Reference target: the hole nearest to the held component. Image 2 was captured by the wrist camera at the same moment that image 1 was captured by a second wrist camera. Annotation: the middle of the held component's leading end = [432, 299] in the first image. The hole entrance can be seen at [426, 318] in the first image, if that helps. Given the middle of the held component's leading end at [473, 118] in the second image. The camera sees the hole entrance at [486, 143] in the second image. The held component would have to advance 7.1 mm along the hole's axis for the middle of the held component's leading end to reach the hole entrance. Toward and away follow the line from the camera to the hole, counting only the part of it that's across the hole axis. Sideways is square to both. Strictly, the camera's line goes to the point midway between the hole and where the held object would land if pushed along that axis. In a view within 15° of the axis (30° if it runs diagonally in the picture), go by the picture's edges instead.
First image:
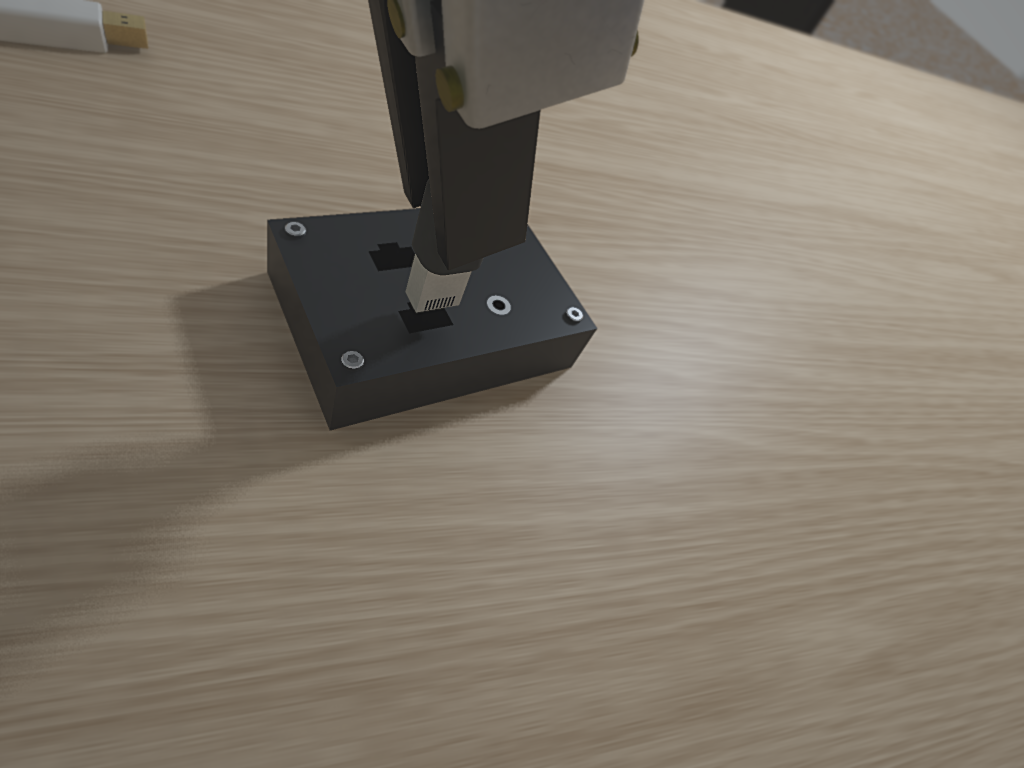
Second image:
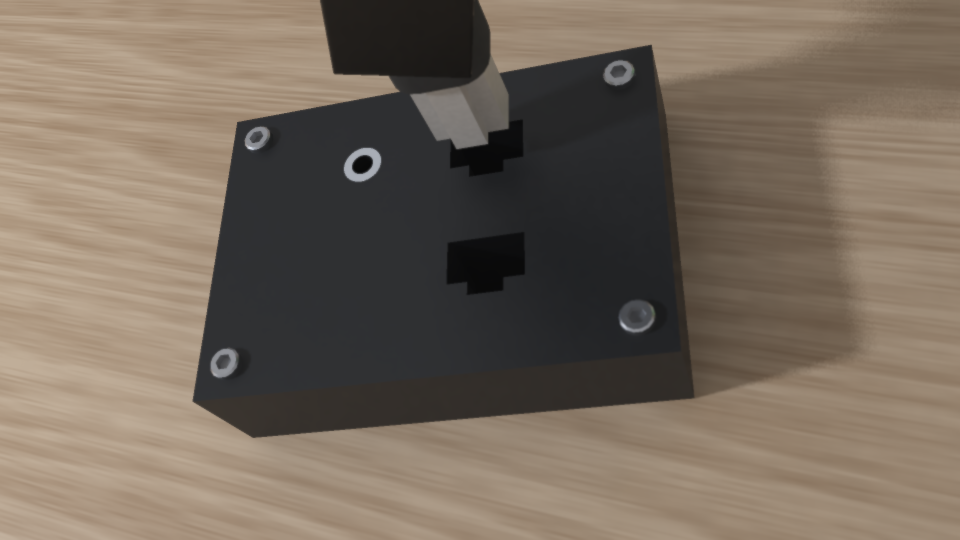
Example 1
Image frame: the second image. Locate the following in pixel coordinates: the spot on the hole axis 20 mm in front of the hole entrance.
[447, 66]
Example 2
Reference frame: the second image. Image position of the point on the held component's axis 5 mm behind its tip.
[463, 99]
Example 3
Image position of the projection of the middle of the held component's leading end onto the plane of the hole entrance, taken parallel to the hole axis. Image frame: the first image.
[426, 318]
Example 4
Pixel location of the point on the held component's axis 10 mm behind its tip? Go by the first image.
[441, 270]
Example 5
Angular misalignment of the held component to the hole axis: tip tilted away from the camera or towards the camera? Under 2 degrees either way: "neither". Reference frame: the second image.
neither
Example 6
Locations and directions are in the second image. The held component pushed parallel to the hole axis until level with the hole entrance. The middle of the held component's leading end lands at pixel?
[485, 143]
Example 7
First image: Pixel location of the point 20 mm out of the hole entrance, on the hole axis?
[443, 261]
